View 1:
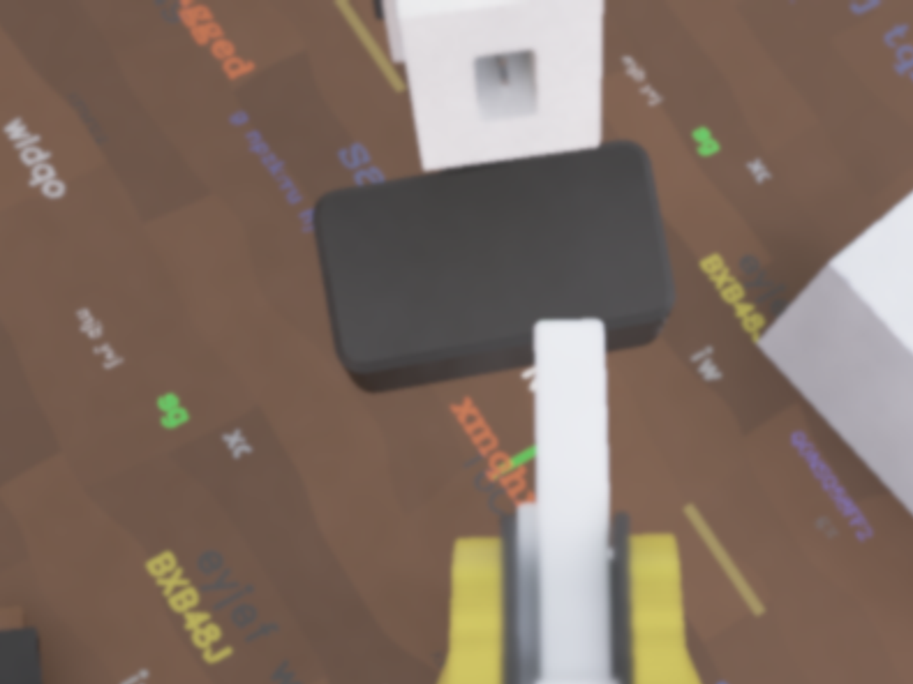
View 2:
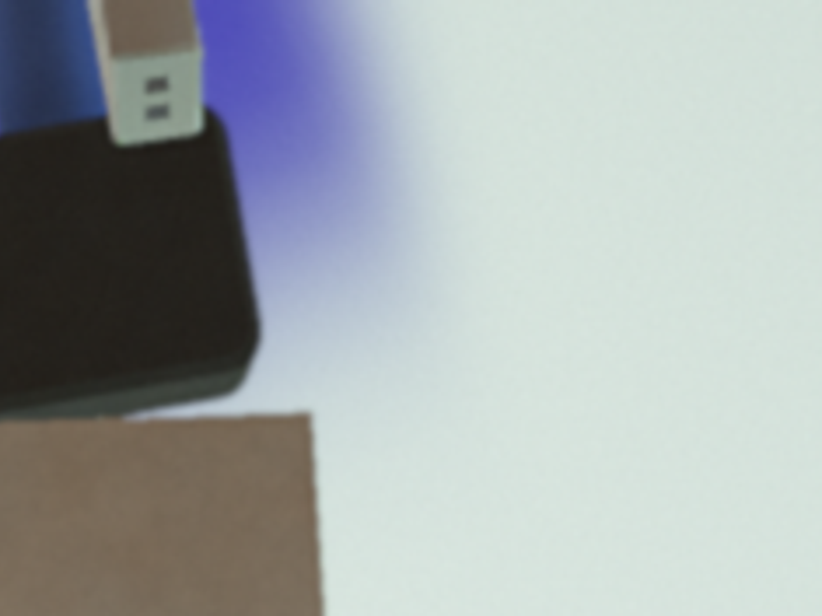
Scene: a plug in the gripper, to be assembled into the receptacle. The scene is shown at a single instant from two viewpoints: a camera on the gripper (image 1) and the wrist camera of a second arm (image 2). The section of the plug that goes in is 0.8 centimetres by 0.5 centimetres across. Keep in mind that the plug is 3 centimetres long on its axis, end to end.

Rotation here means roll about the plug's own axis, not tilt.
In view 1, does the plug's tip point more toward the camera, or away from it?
away
